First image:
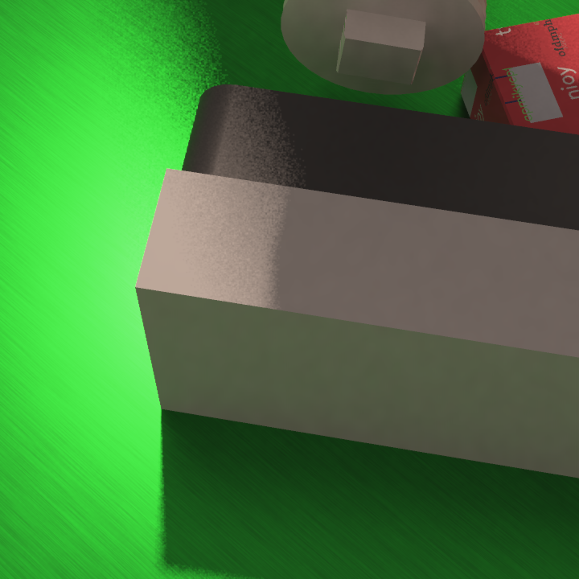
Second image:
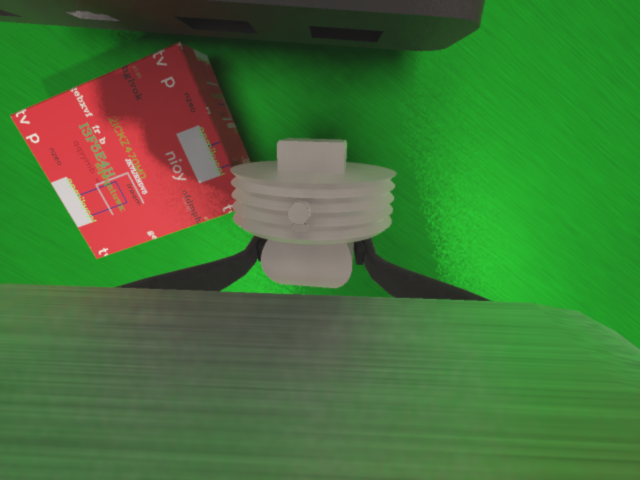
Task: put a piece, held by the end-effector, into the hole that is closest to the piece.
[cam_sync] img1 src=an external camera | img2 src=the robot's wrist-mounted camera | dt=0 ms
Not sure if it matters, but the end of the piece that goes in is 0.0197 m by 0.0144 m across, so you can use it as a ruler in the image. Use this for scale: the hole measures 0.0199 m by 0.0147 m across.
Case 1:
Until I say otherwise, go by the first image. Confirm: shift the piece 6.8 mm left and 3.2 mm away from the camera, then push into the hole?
Not yet. Tilt the piece's back end 3° right, pivoting on its tip. Roll it 5° clockwise, as seen from its back end. Then make that move, and guide it straight in.
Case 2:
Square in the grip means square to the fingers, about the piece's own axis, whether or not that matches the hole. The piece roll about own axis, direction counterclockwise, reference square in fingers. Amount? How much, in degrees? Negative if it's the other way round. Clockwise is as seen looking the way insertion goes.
5
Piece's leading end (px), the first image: (378, 61)
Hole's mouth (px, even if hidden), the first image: (332, 161)
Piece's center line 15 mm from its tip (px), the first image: (383, 15)
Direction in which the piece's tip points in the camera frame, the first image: [-0.12, 0.87, -0.47]
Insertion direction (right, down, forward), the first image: [-0.17, 0.87, -0.47]
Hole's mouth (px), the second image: (345, 34)
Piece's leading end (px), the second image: (313, 140)
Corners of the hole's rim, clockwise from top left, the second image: (308, 25), (383, 31), (377, 42), (311, 37)
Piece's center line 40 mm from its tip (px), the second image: (311, 260)
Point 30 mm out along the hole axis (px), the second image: (336, 143)
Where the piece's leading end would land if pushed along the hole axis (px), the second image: (320, 30)
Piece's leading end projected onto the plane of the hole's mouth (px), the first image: (361, 158)
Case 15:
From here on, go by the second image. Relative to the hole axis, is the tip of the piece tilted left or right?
Left
